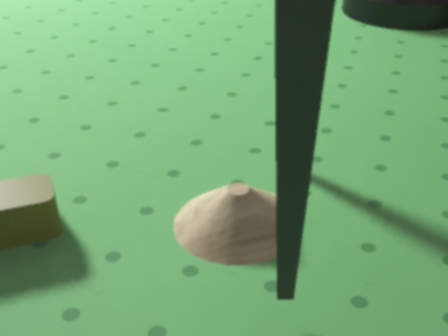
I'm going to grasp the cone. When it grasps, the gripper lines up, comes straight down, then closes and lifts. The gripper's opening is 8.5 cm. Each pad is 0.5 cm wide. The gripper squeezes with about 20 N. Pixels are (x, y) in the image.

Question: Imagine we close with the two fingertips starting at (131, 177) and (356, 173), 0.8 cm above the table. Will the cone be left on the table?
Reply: Yes
